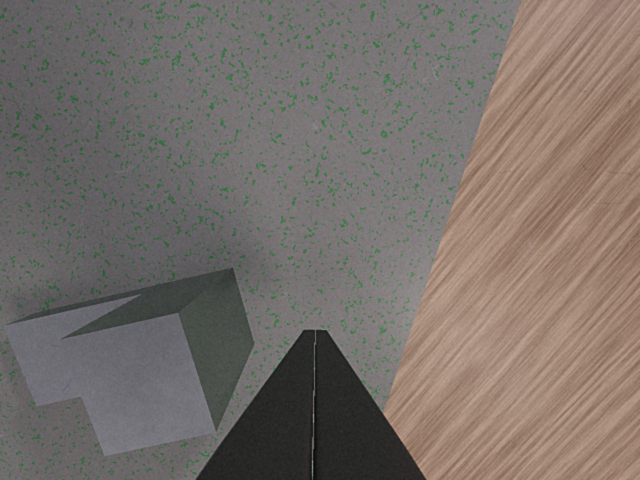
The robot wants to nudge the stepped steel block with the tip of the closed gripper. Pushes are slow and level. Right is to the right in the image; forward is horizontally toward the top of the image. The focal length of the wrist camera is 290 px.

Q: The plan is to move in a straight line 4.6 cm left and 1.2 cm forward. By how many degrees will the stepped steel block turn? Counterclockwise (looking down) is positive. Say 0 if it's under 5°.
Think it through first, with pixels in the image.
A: The push goes from [314, 347] to [186, 315].
In the image, it goes mostly left.
The center of mass is at [153, 342]. Projected to the push's height, it's at [132, 360].
The push's line passes above the center of mass.
Pushing left, above the center of mass, turns it counterclockwise.
Answer: 9
